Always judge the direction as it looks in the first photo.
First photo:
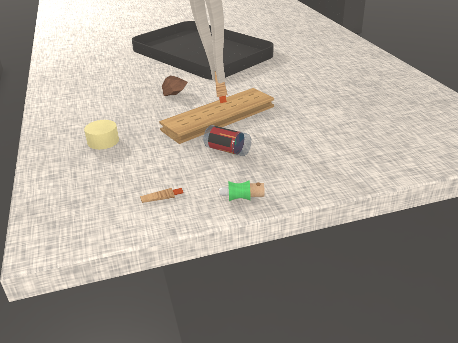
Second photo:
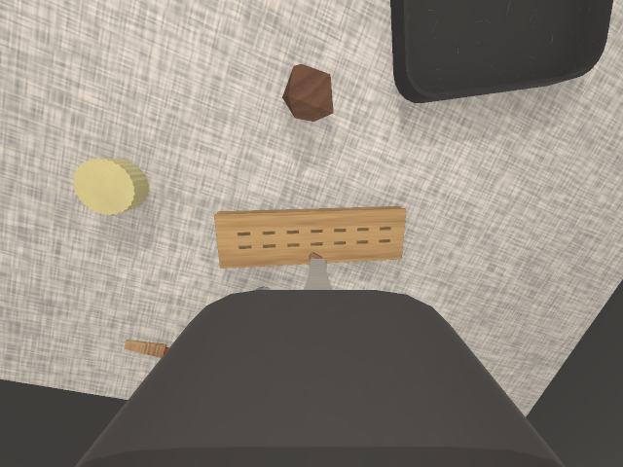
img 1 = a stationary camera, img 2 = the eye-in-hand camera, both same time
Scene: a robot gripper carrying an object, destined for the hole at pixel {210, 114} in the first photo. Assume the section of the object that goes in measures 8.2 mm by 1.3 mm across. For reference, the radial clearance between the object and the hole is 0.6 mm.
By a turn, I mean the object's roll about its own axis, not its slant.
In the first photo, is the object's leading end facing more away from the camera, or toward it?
away
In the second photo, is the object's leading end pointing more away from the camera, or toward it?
away
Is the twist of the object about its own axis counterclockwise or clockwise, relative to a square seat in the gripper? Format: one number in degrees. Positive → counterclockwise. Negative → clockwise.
-28
